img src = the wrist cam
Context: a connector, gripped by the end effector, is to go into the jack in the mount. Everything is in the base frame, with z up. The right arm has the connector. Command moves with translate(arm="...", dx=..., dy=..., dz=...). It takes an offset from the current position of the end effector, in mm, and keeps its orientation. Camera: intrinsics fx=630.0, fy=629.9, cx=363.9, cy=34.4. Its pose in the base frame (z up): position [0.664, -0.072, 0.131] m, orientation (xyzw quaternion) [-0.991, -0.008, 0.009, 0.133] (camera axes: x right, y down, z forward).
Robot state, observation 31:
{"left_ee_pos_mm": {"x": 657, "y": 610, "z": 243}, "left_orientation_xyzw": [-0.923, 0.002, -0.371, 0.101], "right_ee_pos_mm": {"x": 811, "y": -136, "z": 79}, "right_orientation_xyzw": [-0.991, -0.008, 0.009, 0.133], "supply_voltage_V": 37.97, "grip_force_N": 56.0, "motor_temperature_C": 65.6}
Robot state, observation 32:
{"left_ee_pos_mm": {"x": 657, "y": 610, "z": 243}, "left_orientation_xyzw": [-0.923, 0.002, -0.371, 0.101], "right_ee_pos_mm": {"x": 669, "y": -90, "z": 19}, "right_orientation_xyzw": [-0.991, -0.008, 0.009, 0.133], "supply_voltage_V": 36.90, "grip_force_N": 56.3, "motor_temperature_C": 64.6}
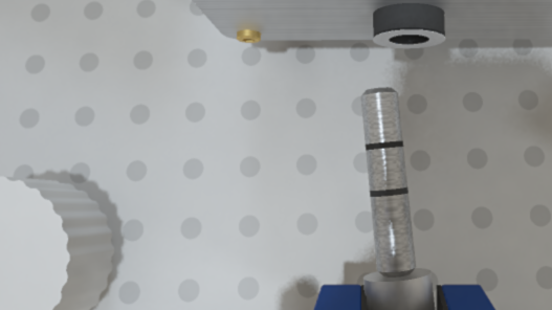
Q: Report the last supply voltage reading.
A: 36.90 V
